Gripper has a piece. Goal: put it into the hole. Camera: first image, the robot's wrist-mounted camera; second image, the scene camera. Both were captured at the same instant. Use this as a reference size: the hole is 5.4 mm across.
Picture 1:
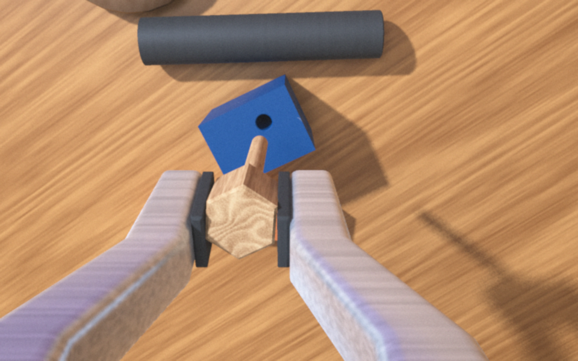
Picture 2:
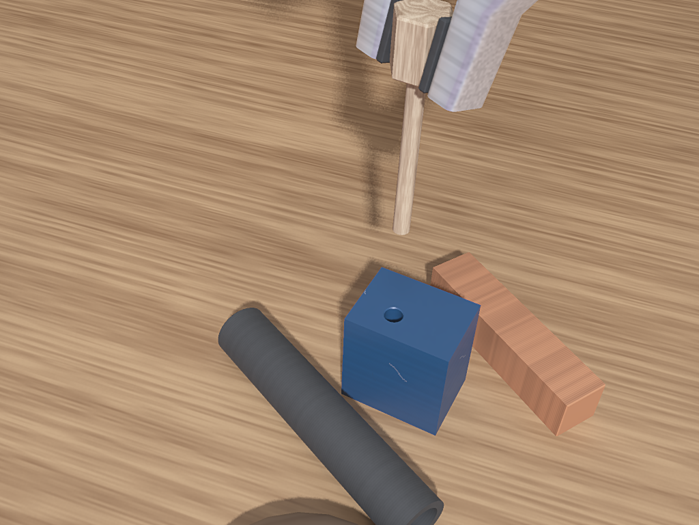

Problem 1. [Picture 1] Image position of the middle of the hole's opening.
[264, 122]

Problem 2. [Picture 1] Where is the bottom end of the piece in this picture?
[259, 143]

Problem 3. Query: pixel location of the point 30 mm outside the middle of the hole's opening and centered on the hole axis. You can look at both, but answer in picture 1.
[259, 142]

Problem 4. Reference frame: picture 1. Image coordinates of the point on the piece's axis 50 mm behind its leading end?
[245, 203]

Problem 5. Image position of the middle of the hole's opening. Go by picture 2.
[393, 314]

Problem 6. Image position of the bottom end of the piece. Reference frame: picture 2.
[401, 229]

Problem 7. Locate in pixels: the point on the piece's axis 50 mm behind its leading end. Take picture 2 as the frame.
[419, 54]

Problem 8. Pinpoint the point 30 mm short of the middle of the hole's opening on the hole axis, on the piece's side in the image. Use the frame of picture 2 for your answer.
[401, 236]

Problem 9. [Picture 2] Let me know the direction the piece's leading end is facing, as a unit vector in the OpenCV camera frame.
[-0.04, 0.72, 0.69]

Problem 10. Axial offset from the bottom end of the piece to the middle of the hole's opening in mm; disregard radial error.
32 mm

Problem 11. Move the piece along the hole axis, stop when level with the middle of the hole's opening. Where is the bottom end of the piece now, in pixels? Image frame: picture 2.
[392, 314]

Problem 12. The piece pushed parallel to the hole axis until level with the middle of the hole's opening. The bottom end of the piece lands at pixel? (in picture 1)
[264, 121]

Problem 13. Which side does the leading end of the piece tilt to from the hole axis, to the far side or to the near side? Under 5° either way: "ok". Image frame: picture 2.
ok
